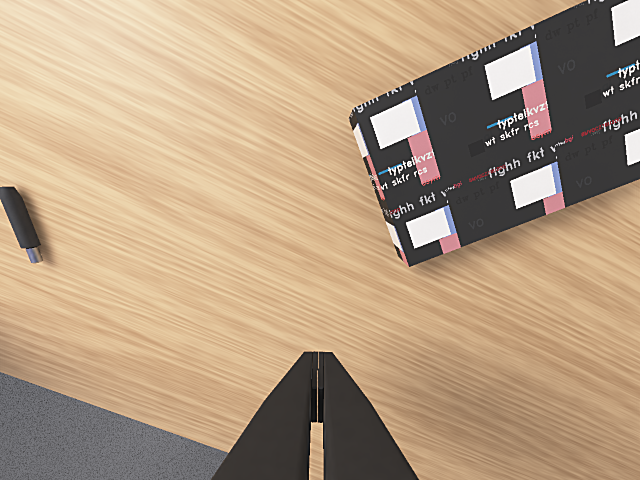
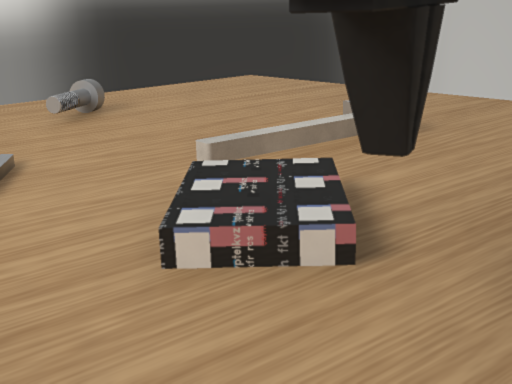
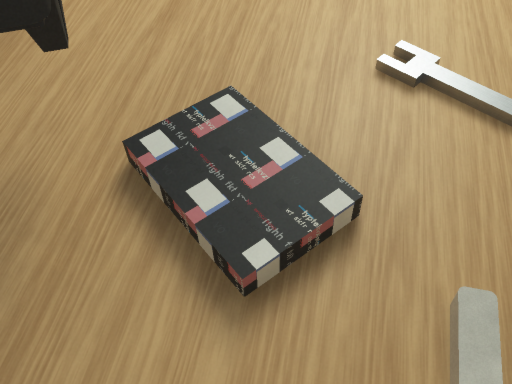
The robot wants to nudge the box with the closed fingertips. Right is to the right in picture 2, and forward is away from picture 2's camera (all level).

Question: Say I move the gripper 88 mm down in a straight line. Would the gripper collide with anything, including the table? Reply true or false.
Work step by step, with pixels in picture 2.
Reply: Path of the gripper's tip: (388, 152) to (384, 370)
Height above the table: 67 mm to -21 mm
After 69 mm, a finger hits the table at (405, 325).
Answer: true
